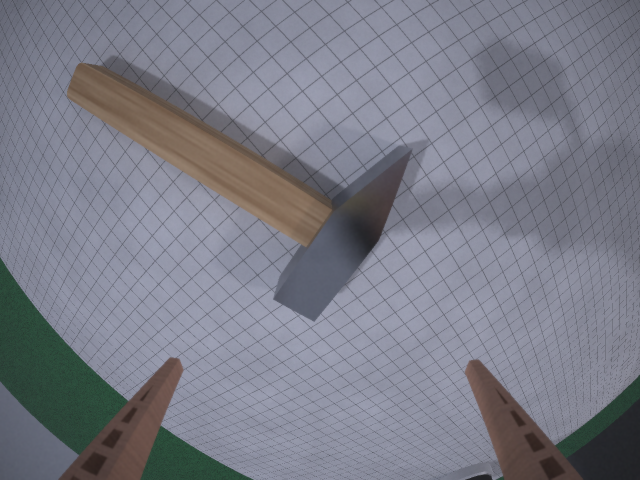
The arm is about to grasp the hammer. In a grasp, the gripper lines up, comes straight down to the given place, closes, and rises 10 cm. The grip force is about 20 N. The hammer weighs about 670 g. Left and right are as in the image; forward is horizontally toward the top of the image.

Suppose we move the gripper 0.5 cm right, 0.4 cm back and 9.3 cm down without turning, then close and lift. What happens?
It swings in the fingers, since they grip too far from its center of mass.

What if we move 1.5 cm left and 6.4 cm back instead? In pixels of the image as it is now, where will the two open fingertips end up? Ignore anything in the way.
[191, 442] and [399, 453]

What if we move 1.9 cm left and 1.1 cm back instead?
[150, 376] and [414, 390]

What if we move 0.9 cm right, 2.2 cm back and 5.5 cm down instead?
[243, 326] and [434, 325]

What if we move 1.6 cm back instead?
[192, 391] and [455, 393]

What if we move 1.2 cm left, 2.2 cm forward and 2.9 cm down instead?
[171, 276] and [427, 279]

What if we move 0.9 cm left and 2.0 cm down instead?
[179, 331] and [430, 336]
